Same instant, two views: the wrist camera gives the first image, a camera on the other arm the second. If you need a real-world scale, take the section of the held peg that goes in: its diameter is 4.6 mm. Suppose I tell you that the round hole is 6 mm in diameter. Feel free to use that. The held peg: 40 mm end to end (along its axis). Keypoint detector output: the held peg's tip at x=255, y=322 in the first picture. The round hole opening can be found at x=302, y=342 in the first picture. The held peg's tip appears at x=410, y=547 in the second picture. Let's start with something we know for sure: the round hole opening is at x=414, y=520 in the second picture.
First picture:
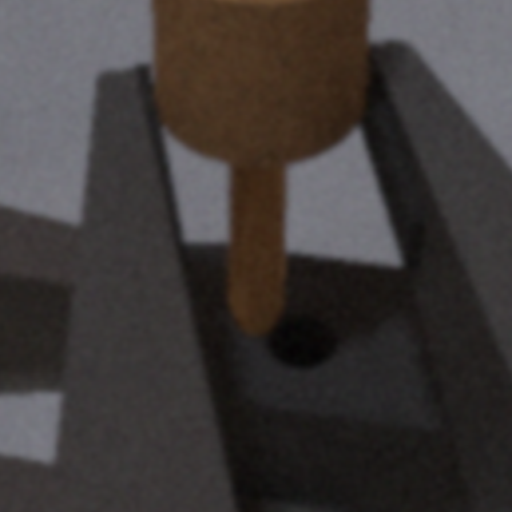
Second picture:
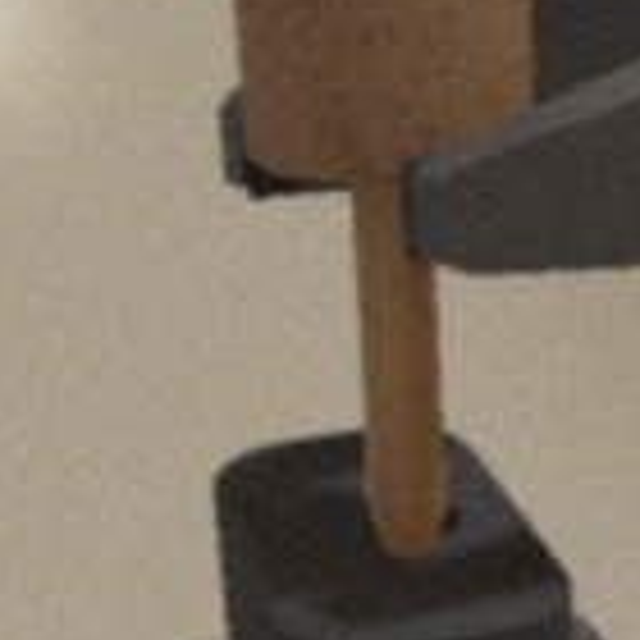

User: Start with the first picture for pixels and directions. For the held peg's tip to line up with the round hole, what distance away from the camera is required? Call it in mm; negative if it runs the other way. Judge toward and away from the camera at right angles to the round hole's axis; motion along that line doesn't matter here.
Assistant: -2
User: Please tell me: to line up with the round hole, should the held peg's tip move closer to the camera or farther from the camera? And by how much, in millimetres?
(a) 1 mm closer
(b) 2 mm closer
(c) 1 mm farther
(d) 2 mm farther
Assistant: b
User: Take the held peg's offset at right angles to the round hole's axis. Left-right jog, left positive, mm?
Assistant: -4 mm
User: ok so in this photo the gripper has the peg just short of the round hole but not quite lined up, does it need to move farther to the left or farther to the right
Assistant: farther to the right
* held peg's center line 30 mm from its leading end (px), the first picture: x=260, y=43
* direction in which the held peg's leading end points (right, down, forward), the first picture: [0.08, 0.73, 0.68]
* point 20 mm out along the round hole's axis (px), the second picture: x=398, y=201
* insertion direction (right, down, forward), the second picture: [0.11, 0.86, 0.50]
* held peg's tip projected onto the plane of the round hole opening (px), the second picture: x=410, y=549
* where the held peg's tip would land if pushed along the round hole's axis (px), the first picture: x=255, y=323
